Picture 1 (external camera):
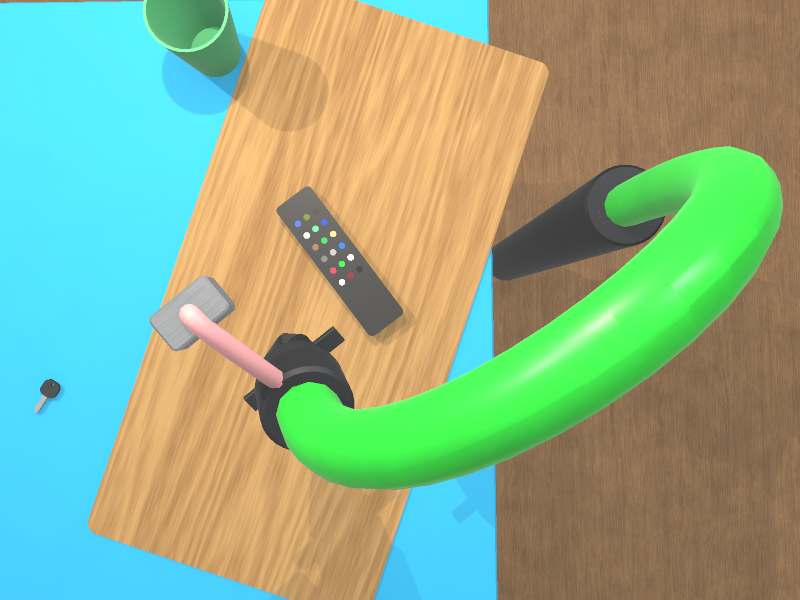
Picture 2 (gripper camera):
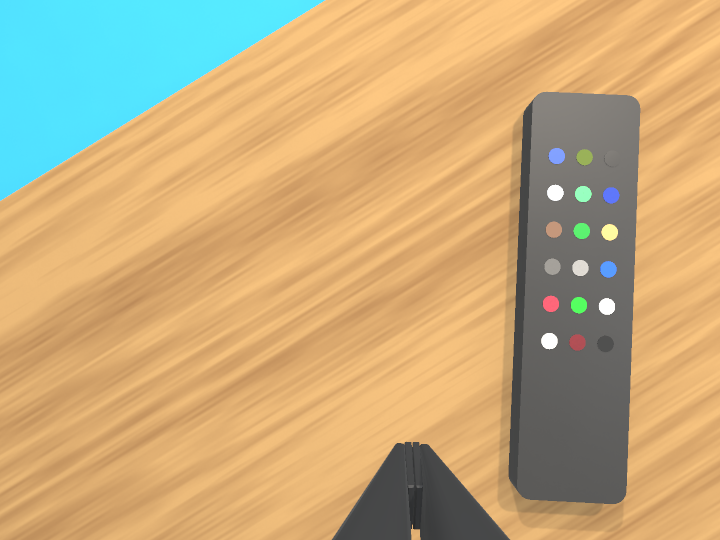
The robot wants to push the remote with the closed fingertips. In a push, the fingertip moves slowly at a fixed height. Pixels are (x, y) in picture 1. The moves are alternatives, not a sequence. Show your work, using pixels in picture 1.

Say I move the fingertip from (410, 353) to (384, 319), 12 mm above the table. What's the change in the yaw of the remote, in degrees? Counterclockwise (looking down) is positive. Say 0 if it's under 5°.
Center of mass: (340, 261)
The line of the push goes through the center of mass.
That leaves almost no lever to turn it.
Answer: 0

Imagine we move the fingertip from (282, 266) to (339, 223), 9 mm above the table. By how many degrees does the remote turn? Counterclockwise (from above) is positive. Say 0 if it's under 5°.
Center of mass: (340, 261)
Looking along the push, its line passes 34 mm left of the center of mass.
Pushing on the left turns it clockwise.
Answer: -33
